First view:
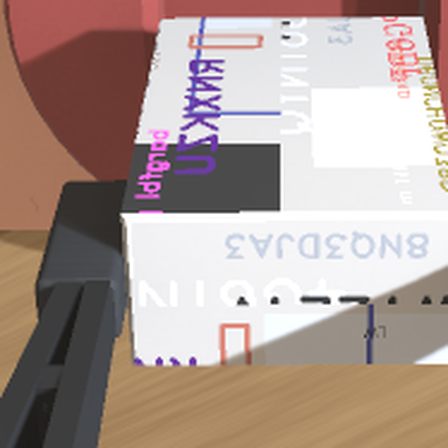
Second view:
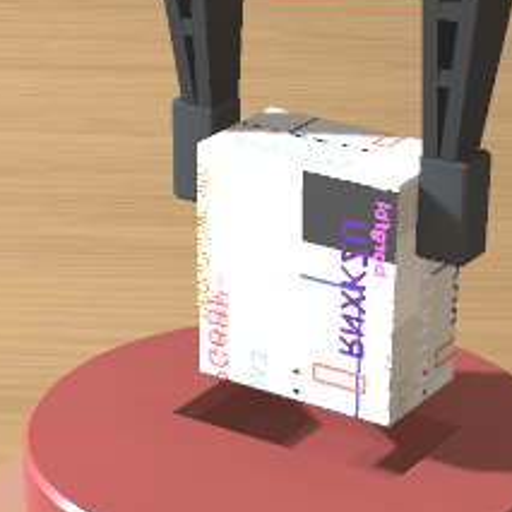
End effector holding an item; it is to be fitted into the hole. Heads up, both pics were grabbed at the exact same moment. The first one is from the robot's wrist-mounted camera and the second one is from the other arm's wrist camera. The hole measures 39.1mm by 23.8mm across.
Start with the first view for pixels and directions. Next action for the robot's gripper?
It's lined up and straight, so push it straight in.
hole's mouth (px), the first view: (291, 55)
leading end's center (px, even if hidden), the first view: (292, 79)
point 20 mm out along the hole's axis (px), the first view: (292, 142)
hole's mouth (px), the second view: (326, 413)
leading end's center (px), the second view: (325, 378)
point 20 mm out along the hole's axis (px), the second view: (329, 302)
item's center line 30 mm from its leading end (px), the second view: (329, 203)
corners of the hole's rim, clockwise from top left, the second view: (188, 411), (267, 360), (464, 416), (392, 473)
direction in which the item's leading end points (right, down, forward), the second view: [-0.01, 0.84, 0.54]
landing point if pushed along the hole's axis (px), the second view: (324, 414)
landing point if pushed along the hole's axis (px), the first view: (291, 52)

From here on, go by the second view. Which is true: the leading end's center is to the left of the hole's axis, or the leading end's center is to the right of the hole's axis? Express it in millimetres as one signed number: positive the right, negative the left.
-0.3
